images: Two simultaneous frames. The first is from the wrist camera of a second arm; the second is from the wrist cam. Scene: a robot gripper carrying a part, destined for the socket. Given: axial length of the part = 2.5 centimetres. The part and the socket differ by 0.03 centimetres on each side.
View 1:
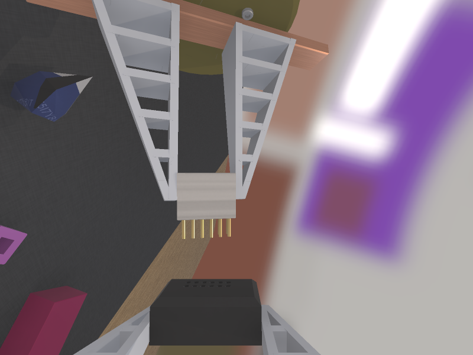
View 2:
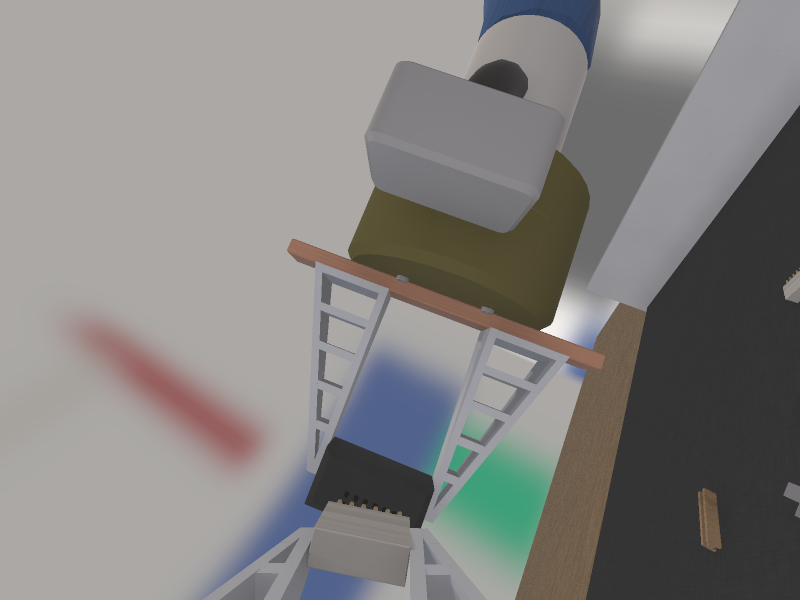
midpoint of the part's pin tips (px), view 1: (206, 235)
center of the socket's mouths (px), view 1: (207, 283)
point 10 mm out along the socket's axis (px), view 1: (208, 260)
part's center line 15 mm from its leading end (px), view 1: (206, 198)
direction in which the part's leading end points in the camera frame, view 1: [0.00, 1.00, 0.02]
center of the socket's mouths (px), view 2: (368, 509)
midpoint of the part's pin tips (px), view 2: (368, 514)
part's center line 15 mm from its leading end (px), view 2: (363, 537)
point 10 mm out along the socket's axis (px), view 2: (364, 523)
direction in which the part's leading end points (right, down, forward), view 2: [0.00, 0.19, 0.98]
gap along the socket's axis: 22.1 mm
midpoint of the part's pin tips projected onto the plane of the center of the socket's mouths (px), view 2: (375, 485)
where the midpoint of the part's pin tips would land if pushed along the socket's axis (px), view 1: (206, 293)

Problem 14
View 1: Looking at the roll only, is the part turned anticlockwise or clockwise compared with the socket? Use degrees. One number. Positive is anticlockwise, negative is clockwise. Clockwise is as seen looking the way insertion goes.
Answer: 11

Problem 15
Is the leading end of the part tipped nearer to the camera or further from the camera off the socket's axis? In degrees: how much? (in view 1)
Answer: 4° further

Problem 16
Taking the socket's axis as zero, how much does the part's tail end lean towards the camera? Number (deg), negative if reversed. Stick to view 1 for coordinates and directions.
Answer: 4

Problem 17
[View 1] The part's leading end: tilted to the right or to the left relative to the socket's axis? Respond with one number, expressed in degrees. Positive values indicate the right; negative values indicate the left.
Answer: 0

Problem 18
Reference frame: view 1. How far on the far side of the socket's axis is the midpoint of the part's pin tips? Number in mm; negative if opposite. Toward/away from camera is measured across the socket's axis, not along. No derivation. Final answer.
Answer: -8.3

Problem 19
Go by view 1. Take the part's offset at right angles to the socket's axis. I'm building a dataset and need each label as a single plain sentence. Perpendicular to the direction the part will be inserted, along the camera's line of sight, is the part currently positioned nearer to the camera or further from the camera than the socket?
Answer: It is positioned nearer to the camera.

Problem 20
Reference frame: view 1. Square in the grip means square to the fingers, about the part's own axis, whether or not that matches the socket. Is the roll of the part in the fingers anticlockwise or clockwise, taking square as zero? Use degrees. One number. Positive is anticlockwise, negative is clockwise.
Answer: -10

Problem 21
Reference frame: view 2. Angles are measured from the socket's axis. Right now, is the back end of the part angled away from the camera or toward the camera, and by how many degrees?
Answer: Toward the camera, 4 degrees

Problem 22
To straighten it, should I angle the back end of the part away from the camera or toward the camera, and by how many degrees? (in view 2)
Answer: Away from the camera, 4 degrees
